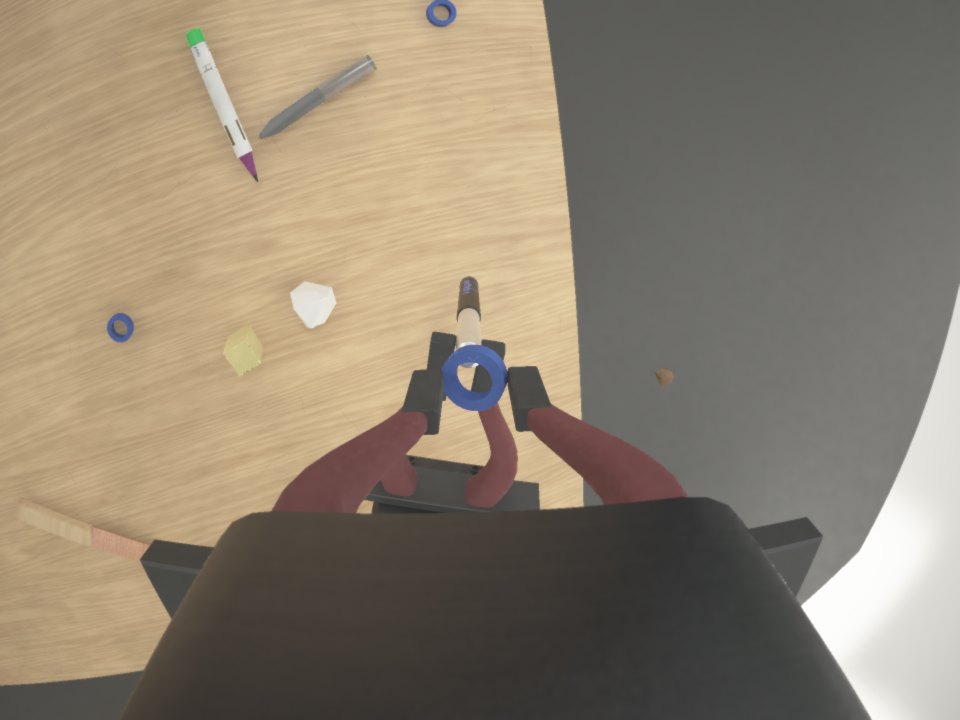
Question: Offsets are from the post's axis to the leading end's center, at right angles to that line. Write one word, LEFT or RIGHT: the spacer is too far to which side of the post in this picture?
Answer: RIGHT

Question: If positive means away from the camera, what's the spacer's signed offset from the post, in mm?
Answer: +1.4 mm

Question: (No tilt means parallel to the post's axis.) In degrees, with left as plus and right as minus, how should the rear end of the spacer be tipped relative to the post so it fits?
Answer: -15°

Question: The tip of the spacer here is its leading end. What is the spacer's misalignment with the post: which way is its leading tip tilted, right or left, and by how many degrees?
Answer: Right, 15 degrees
